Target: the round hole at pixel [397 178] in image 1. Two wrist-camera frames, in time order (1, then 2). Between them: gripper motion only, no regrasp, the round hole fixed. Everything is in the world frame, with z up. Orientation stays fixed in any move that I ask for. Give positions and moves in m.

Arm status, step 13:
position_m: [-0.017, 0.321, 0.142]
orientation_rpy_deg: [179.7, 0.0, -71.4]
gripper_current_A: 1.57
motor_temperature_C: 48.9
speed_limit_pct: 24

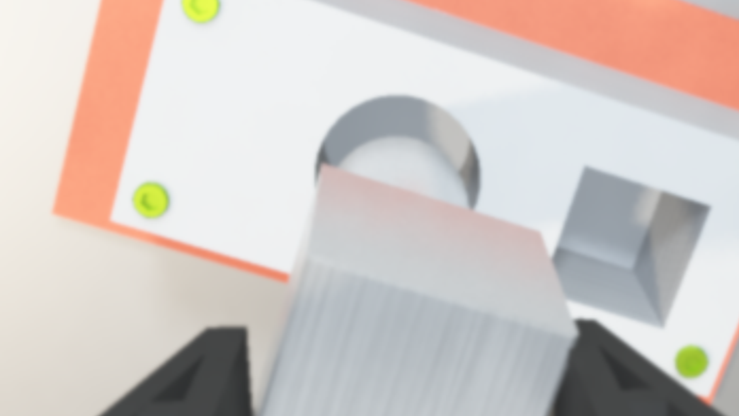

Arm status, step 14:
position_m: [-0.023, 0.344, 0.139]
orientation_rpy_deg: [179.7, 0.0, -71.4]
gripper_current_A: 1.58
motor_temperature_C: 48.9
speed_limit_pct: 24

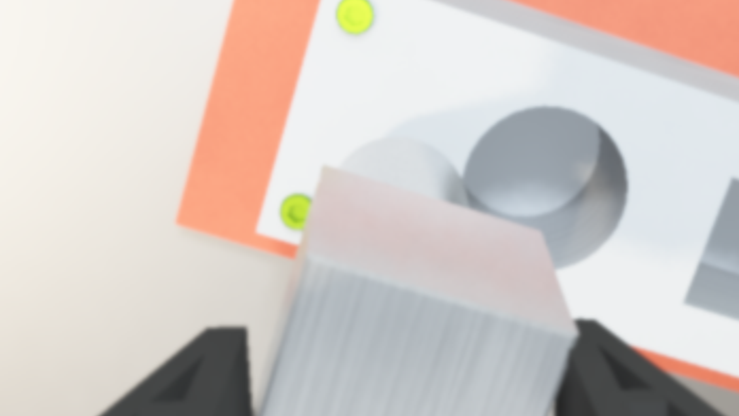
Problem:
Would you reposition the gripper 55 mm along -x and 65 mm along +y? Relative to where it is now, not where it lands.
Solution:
[-0.055, 0.065, 0.000]

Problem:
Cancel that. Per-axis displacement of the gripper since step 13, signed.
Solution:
[-0.006, 0.023, -0.003]
